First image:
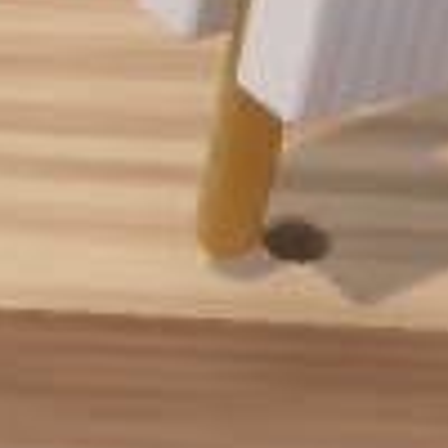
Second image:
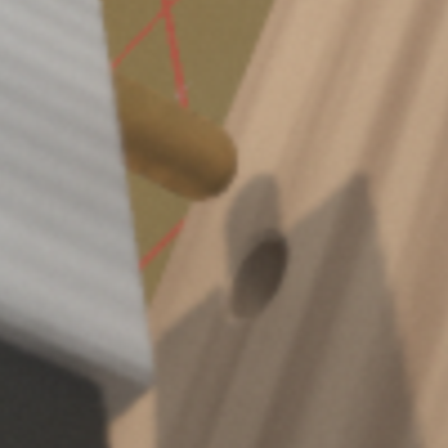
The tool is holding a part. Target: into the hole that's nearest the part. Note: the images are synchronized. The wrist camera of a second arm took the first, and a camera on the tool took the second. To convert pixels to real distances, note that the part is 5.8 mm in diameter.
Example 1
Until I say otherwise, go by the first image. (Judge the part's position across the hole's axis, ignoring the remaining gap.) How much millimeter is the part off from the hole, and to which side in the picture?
6 mm to the left
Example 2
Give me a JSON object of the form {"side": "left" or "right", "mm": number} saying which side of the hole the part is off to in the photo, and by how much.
{"side": "left", "mm": 6}
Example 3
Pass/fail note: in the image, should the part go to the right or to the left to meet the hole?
To the right
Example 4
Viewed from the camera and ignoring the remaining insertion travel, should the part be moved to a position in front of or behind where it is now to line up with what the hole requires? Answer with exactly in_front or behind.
behind
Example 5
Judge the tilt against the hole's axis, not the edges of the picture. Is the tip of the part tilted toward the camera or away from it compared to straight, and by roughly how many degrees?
Toward the camera, 3.8°
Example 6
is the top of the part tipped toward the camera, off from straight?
no
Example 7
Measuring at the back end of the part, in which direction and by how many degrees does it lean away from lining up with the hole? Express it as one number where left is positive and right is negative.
-6.8°
